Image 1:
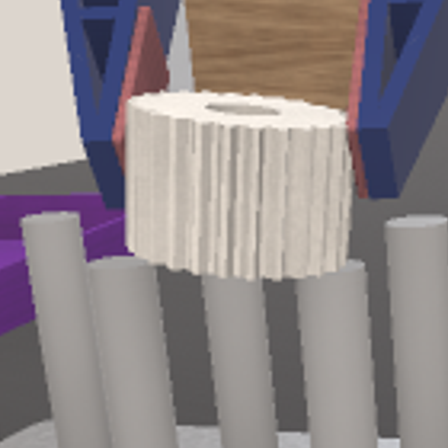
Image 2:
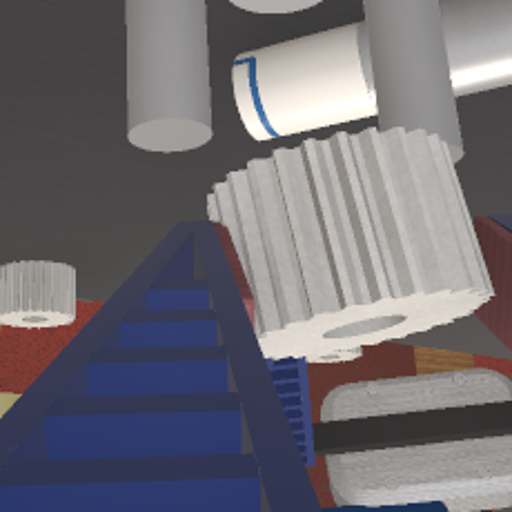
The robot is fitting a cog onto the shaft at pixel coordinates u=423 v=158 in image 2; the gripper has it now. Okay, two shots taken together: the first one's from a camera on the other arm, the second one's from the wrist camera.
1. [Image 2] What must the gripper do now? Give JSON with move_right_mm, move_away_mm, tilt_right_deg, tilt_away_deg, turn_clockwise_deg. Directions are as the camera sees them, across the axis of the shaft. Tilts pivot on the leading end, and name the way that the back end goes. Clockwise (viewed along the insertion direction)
{"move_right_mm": 13.2, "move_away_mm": 3.2, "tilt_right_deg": -8, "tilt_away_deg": -2, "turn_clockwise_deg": 0}
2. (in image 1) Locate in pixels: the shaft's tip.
(329, 266)
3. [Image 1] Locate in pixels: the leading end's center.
(238, 253)
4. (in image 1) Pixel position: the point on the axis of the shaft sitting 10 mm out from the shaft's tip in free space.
(324, 197)
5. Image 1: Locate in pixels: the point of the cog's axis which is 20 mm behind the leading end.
(243, 111)
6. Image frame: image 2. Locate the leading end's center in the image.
(325, 179)
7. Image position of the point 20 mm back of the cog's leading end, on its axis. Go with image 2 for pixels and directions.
(363, 325)
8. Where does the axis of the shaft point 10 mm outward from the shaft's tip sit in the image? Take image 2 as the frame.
(434, 229)
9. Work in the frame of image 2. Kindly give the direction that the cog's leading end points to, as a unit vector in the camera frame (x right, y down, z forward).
[-0.18, -0.90, 0.39]
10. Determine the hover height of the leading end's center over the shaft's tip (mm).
2.6 mm
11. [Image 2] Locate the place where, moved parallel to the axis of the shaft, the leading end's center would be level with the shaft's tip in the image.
(323, 161)
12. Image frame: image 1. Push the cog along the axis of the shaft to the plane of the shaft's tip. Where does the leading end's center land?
(239, 270)
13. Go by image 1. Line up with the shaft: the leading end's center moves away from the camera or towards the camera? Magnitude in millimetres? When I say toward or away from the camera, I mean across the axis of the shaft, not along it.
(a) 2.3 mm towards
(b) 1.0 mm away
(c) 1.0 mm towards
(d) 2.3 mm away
a
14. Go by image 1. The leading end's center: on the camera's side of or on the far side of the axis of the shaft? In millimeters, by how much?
Far side, 2.3 mm
